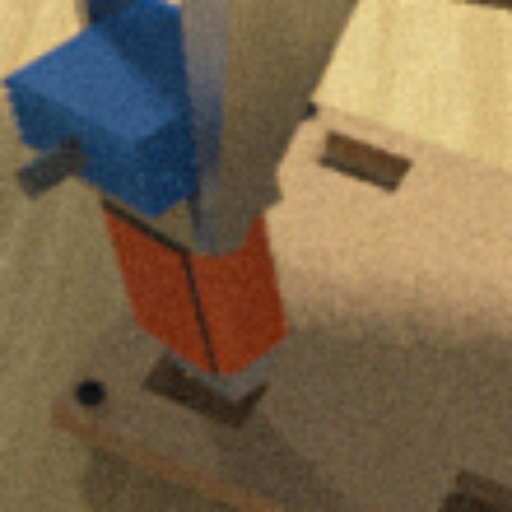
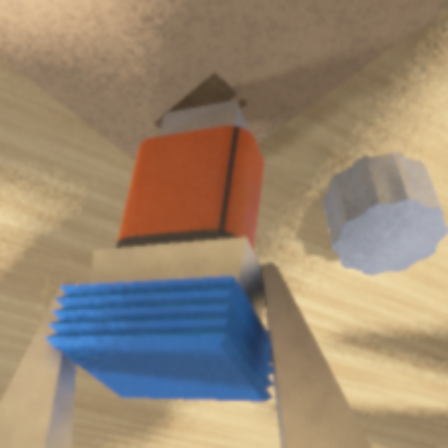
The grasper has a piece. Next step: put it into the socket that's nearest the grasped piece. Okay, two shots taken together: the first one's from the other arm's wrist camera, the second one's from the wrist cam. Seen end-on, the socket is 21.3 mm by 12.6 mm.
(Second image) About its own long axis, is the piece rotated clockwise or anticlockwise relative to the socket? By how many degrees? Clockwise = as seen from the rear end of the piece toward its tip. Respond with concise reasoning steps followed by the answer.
Across its tip, its midline runs from (174,126) to (242,114)
Matched to the socket, that would run from (181,134) to (235,105)
So it's rolled about 22° clockwise
Answer: 22° clockwise

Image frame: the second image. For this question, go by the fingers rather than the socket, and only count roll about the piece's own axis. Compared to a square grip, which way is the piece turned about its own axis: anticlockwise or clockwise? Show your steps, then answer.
Across its tip, its midline runs from (174,126) to (242,114)
Square in the fingers, that would run from (171,119) to (243,121)
So it's rolled about 15° anticlockwise
Answer: Anticlockwise

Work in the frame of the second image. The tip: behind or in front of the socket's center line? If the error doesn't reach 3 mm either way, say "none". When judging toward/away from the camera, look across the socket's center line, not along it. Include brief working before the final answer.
The second image: tip at (207,120), socket at (199,113)
The first image: tip at (221,367), socket at (204,386)
Let g be the gap along the axis, d the offset away from the second image's camera, and s the offset to the right in the second image
s ≈ 1.9 mm
In the second image it looks 1.8 mm out along the axis: 0.59 g + 0.81 d - 0.01 s = 1.8
In the first image it looks 3.7 mm out along the axis: 0.65 g - 0.35 d - 0.67 s = 3.7
Solving: g = 6.4 mm, d = -2.4 mm
Answer: none

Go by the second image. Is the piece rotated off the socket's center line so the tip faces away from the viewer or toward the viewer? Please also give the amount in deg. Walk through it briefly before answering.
If it were straight, the piece would be seen about 37° from end-on
It's seen about 48° from end-on
Its rear end leans 48 - 37 = 11° away from the viewer, so its tip points toward the viewer
Answer: 11° toward

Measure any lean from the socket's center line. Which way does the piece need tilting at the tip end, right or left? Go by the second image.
Left

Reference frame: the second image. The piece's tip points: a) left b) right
b

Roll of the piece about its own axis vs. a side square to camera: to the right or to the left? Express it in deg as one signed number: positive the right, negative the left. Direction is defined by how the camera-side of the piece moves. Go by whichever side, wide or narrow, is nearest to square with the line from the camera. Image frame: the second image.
-27
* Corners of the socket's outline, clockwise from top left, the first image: (170,343), (269,385), (239,430), (139,386)
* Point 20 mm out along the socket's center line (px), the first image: (209,314)
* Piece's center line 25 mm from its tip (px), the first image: (195,265)
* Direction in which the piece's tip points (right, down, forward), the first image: [0.21, 0.69, 0.69]
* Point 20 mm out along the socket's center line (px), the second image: (202,165)
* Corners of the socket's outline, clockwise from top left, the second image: (152,123), (215,71), (247,103), (185,150)
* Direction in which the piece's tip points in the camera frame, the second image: [0.16, -0.89, 0.42]
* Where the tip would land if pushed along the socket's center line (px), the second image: (206,105)
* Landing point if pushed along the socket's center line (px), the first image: (219,389)

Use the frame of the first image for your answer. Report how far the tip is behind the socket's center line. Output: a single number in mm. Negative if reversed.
-0.5
